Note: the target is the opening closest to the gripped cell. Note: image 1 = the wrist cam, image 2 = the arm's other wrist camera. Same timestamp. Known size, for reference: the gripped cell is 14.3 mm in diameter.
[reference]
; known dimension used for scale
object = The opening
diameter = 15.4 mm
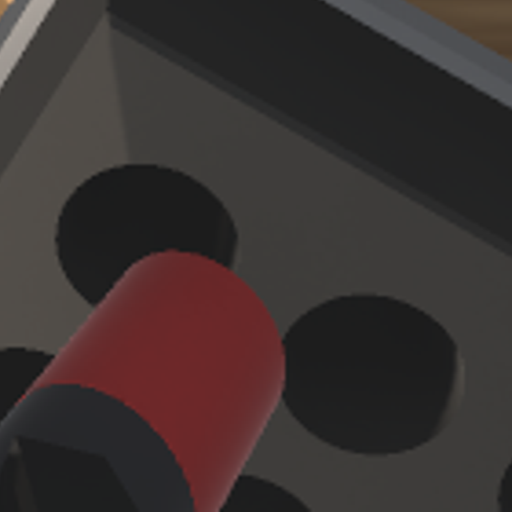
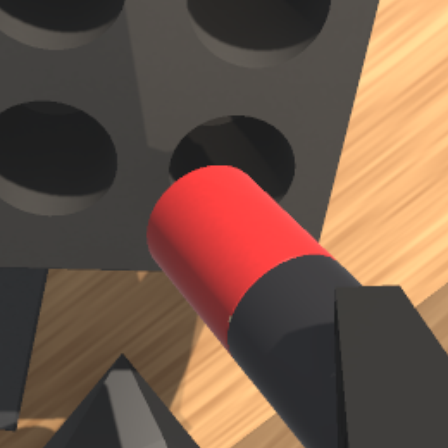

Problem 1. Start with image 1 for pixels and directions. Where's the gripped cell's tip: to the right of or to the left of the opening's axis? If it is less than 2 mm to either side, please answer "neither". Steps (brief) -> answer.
Leading end at [197, 339], opening at [146, 246]
Gap along the axis ≈ 8.9 mm
Pushed straight in, it lands at [198, 264]
Its miss has a component of 52.1 px to the right
Scale that way ≈ 12.05 px/mm
Offset = 52.1 / 12.05 = 4.3 mm
Answer: right
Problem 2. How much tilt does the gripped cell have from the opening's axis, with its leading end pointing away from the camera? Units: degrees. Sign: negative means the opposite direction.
6
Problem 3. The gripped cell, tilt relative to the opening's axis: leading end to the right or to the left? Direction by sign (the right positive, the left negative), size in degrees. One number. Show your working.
Leading end at [197, 339]
10 mm back along its center line: [146, 414]
If it were straight, that would be at [196, 439]
The difference has a component of 50.4 px to the left
At about 14.3 px/mm, that's 50.4 / 14.3 = 3.5 mm
Its rear end leans asin(3.5 / 10) = 20° that way, so its leading end points to the right
Answer: 20
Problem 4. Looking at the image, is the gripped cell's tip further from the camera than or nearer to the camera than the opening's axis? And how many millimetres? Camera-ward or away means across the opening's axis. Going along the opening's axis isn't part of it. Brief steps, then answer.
Image 1: leading end at [197, 339], opening at [146, 246]
Image 2: leading end at [203, 220], opening at [232, 171]
Let g be the gap along the axis, d the offset away from image 1's camera, and s the offset to the right in image 1
s ≈ 4.3 mm
In image 1 it looks 6.1 mm out along the axis: 0.59 g + 0.81 d - 0.02 s = 6.1
In image 2 it looks 4.6 mm out along the axis: 0.56 g - 0.82 d + 0.13 s = 4.6
Solving: g = 8.9 mm, d = 1.2 mm
Answer: further, 1.2 mm
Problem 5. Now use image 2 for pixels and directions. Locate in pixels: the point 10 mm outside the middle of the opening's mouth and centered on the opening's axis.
[244, 220]
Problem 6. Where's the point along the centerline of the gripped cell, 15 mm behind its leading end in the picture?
[271, 294]
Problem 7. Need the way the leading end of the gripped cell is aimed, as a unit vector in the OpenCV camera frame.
[-0.54, -0.57, 0.62]
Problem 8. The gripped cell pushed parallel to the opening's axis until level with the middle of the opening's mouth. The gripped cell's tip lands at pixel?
[195, 176]
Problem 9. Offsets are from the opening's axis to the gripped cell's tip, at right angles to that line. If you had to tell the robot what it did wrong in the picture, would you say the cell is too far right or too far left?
I'd say it's too far left.
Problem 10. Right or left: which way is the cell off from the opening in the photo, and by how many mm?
Left, 4.5 mm
